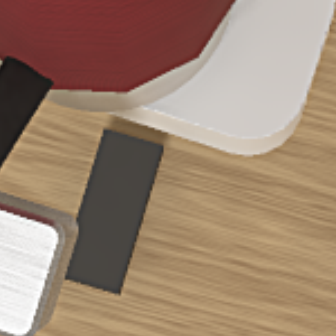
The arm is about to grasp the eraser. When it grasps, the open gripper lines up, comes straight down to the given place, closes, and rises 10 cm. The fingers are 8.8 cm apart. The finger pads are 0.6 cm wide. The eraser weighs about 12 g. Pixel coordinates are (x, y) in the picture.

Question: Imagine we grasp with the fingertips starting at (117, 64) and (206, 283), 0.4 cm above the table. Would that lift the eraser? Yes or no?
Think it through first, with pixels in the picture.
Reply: Way in: clear.
The fingers overlap it by 0.9 cm from their tips.
They meet a corner or a slope.
That's too steep for friction to hold.
Answer: No
